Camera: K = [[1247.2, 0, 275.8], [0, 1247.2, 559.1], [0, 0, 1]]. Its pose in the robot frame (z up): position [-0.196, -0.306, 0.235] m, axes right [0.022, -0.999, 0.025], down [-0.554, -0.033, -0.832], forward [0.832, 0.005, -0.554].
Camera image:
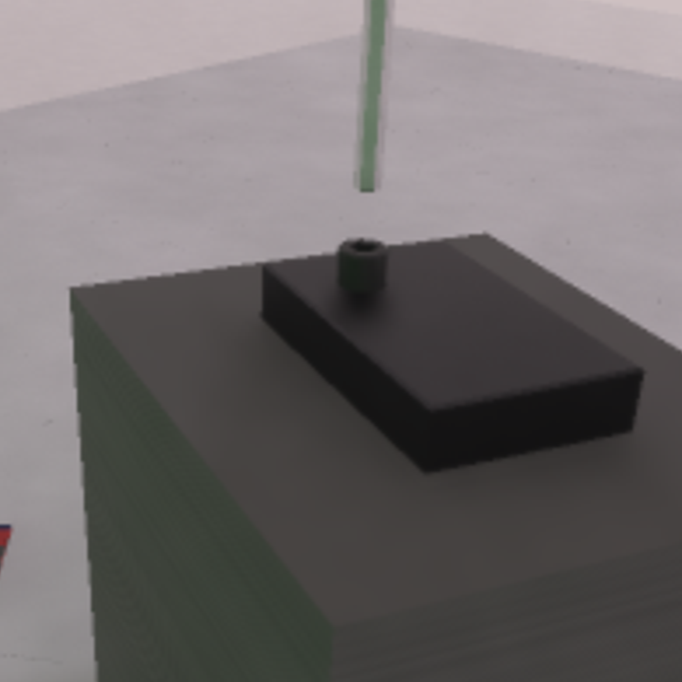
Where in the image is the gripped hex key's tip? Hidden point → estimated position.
(367, 188)

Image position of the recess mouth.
(364, 246)

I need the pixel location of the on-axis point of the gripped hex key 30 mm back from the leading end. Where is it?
(377, 35)

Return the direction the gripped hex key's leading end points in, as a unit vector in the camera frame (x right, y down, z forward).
[-0.03, 0.83, 0.55]

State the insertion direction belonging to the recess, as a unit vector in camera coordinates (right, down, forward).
[-0.02, 0.83, 0.55]

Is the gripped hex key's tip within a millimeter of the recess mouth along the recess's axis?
No

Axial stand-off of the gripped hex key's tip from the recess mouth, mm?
11.7 mm

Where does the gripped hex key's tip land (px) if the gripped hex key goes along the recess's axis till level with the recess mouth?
(363, 243)

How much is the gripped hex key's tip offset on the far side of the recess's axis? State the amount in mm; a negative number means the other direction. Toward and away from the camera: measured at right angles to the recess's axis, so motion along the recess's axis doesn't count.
2.0

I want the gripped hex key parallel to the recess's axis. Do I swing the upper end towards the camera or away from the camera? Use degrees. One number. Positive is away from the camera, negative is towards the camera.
0

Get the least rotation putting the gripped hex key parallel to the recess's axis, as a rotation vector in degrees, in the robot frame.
[0, 0, 0]

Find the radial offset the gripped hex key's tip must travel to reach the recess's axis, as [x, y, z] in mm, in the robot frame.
[-2.0, 0.0, 0.0]

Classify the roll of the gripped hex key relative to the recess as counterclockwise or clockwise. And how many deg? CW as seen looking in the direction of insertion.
Unclear from this view: somewhere between 20° clockwise and 37° counterclockwise. A closer look or another angle would help.
